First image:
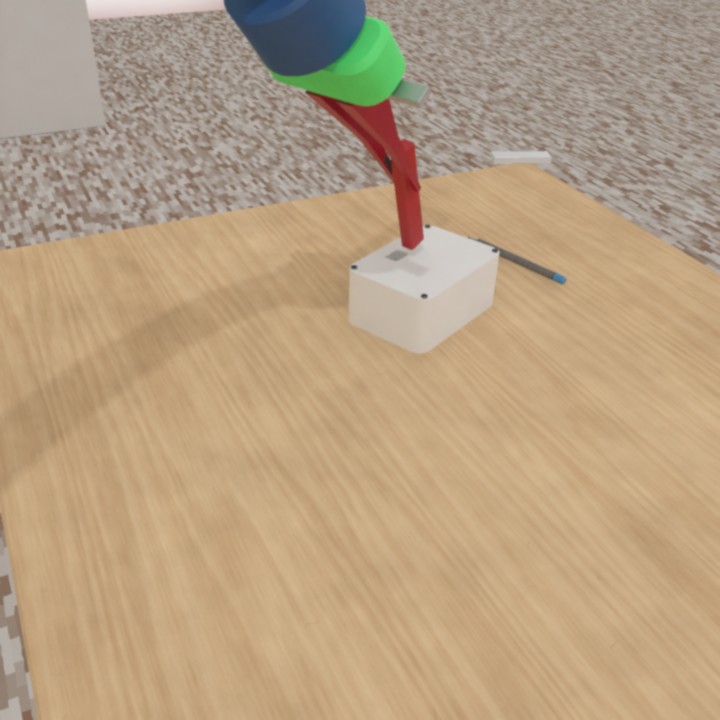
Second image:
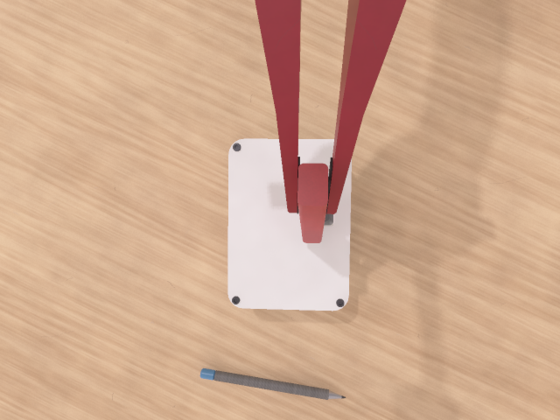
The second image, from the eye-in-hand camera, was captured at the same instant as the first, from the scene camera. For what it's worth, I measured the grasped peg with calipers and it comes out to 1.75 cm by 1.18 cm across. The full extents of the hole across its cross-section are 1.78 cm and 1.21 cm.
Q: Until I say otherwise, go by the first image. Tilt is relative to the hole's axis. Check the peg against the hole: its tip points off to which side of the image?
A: Right
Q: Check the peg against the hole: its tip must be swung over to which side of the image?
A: Left
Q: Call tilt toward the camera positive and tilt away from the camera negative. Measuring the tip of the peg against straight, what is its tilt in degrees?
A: -15°
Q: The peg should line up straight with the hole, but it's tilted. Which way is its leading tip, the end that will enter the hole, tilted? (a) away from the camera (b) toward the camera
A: a
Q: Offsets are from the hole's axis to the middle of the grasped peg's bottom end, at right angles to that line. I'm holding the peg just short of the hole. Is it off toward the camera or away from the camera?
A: It's off away from the camera.
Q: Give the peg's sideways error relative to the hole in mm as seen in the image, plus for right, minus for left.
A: +12.3 mm
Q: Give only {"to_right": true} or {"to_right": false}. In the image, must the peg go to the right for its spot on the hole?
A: {"to_right": false}
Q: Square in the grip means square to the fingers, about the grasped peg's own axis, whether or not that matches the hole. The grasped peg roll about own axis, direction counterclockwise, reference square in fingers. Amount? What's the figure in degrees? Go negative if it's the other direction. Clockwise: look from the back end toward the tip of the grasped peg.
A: 0
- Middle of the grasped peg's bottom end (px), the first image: (412, 241)
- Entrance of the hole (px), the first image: (396, 254)
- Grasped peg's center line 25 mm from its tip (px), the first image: (410, 217)
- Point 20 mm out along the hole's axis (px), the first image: (398, 232)
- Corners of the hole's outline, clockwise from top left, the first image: (384, 256), (397, 248), (409, 253), (396, 261)
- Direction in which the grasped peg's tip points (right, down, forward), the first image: [0.14, 0.65, 0.75]
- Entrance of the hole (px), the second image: (324, 211)
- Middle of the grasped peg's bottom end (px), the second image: (312, 229)
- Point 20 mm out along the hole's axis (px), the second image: (326, 213)
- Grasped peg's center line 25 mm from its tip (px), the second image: (312, 220)
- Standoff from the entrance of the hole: 10.2 mm
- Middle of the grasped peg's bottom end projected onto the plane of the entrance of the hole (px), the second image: (311, 227)
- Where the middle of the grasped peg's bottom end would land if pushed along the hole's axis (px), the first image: (412, 253)
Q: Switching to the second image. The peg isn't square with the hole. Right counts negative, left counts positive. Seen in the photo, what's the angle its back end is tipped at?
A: 2°
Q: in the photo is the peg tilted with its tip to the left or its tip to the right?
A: right
